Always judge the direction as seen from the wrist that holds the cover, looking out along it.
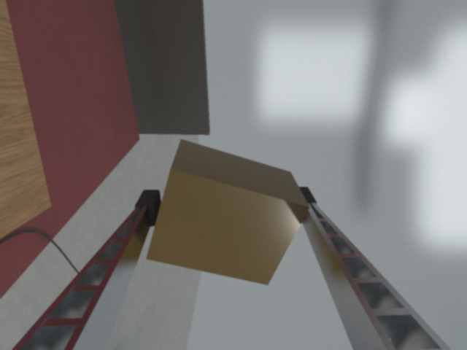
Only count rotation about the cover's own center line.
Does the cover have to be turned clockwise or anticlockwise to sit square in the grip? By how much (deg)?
anticlockwise, 19°
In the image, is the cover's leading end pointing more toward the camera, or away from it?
away
